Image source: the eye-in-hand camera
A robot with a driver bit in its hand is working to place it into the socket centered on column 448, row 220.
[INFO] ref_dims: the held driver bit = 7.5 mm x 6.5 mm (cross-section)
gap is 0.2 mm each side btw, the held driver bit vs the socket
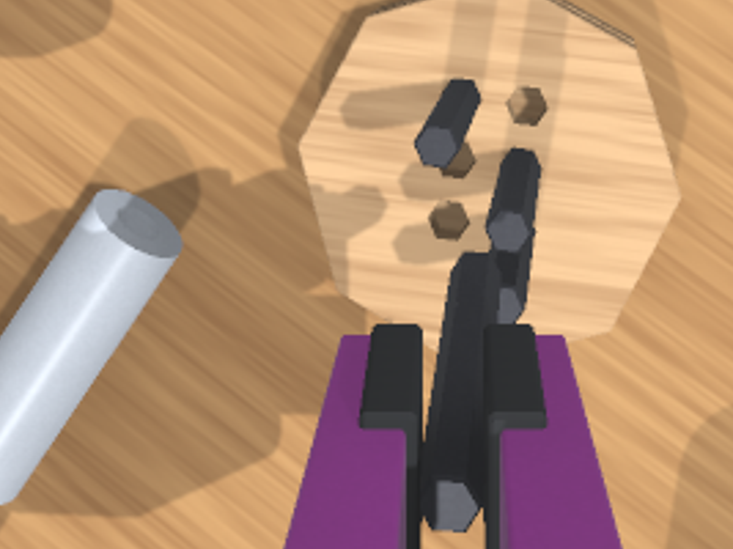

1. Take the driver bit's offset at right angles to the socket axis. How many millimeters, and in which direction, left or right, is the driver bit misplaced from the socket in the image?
6.7 mm, right
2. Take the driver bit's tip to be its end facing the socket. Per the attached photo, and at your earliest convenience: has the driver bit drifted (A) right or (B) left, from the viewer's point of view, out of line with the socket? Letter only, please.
A
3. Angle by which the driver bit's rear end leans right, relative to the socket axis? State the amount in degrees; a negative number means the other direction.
4.5
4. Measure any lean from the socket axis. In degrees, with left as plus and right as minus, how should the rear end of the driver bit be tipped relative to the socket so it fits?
+4.5°
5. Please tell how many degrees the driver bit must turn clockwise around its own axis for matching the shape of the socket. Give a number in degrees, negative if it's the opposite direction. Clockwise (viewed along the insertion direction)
5.2
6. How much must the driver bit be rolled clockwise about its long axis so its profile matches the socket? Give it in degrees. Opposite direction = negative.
5.2
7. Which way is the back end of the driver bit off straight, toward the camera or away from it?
Away from the camera, by 9.9°.
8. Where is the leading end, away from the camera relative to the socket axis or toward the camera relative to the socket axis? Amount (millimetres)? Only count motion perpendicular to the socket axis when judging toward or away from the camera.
Toward, 9.4 mm
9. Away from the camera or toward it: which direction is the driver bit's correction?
Away from the camera.
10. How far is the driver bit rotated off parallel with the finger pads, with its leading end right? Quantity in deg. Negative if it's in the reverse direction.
4.7
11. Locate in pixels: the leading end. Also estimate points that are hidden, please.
(476, 271)
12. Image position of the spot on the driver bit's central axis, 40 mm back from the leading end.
(453, 458)
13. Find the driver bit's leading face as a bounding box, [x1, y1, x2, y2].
[455, 252, 496, 289]
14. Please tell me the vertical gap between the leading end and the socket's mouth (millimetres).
47.8 mm
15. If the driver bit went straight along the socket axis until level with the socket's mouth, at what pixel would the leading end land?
(498, 183)
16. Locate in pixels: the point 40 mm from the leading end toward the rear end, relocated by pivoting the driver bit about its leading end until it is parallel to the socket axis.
(445, 391)
